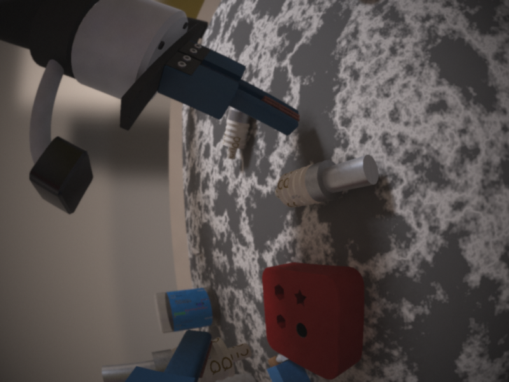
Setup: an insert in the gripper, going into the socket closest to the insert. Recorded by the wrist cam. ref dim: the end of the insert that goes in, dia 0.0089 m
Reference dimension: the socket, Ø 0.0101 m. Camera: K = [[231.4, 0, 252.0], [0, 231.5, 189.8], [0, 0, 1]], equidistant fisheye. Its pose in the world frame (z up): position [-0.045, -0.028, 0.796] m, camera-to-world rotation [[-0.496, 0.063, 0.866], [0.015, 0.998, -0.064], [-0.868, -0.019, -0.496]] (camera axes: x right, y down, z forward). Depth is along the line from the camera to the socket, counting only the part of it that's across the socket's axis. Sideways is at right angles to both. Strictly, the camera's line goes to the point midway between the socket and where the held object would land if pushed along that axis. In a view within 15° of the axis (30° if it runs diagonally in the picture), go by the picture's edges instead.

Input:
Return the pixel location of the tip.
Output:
x=247, y=349
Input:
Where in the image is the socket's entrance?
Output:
x=301, y=330
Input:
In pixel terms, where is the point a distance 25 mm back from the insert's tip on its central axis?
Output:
x=205, y=362
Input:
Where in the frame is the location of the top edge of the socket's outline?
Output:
x=298, y=323
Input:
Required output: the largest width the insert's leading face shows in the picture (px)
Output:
14
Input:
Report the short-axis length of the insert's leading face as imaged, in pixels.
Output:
5
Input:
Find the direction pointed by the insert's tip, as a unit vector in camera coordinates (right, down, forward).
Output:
[0.87, -0.04, 0.49]
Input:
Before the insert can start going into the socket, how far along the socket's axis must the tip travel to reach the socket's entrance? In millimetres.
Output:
37.9 mm
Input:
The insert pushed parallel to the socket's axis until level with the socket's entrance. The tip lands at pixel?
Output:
x=299, y=330
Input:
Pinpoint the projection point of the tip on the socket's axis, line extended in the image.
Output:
x=249, y=349
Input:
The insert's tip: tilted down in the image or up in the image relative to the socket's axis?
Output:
Up
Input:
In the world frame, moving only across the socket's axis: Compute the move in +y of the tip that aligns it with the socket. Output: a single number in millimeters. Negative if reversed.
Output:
-1.2
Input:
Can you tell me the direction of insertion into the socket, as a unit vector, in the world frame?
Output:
[0.00, 0.00, -1.00]
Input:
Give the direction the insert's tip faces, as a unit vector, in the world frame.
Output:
[-0.01, -0.06, -1.00]
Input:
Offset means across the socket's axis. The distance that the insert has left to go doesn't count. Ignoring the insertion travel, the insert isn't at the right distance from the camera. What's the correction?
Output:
Bring it closer to the camera.
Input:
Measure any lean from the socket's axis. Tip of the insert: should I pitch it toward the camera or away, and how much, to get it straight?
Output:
Away, 2°
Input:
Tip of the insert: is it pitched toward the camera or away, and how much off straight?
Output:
Toward, 2°
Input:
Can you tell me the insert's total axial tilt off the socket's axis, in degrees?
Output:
3
